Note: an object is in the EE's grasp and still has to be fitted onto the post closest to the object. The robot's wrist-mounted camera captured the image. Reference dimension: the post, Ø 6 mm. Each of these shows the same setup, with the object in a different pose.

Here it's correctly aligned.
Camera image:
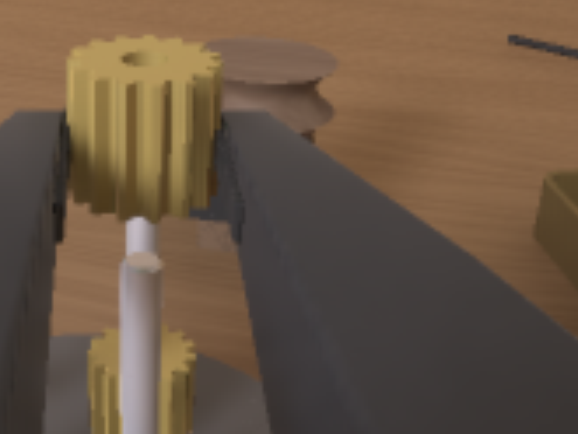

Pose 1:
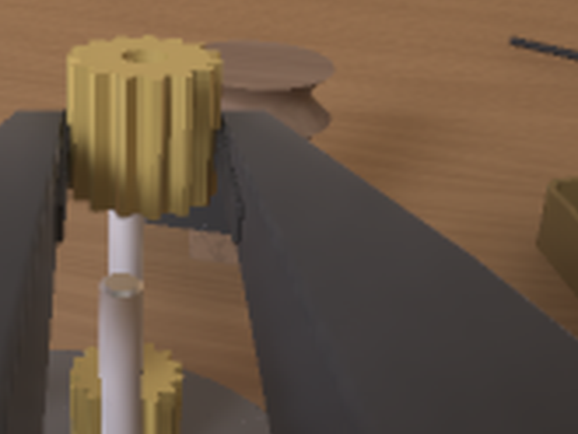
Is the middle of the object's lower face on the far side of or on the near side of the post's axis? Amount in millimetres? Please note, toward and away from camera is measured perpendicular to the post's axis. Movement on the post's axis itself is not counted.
far side, 8.5 mm
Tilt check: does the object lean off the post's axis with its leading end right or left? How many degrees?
0 degrees
